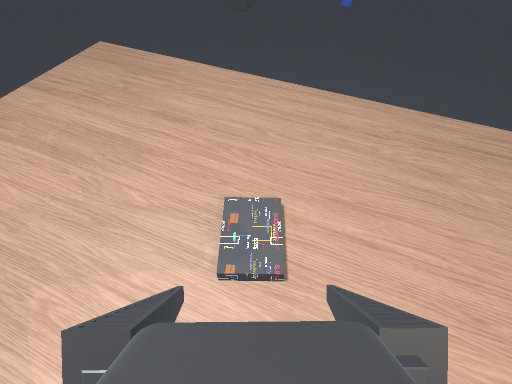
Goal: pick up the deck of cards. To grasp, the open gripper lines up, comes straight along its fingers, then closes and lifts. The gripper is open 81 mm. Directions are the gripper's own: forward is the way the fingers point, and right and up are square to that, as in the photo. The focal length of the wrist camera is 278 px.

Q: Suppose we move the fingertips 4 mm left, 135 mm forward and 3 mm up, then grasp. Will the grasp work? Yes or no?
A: Yes
